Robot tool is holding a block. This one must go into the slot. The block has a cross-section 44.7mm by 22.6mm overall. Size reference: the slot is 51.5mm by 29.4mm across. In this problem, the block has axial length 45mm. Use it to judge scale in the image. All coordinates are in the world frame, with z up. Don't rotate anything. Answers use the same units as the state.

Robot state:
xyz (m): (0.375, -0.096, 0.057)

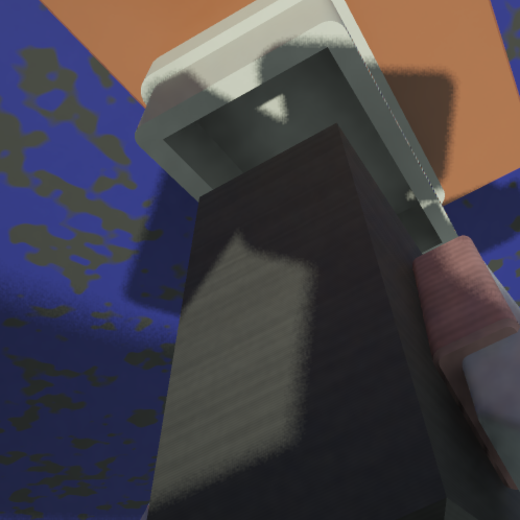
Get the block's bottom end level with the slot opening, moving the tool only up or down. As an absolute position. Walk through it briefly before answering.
Now at (0.375, -0.096, 0.057)
Move by (0.000, 0.000, -0.009)
x: 0.375 + 0.000 = 0.375
y: -0.096 + 0.000 = -0.096
z: 0.057 - 0.009 = 0.048
Answer: (0.375, -0.096, 0.048)
